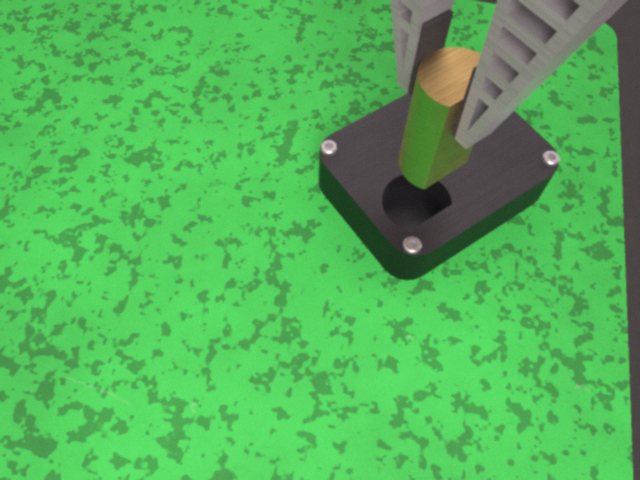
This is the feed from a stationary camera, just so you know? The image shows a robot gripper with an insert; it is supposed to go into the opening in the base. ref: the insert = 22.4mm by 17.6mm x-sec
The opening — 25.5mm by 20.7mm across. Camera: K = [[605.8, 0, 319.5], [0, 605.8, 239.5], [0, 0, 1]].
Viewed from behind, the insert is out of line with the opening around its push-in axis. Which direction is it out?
Counterclockwise
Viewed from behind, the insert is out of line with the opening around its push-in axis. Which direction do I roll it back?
Clockwise
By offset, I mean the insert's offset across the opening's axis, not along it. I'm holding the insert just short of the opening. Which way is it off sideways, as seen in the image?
Right.
